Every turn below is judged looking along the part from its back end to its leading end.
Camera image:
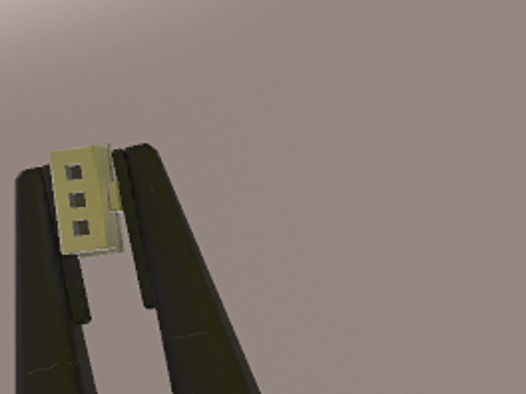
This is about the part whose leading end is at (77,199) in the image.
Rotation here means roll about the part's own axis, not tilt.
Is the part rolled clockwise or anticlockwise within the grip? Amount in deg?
5° anticlockwise
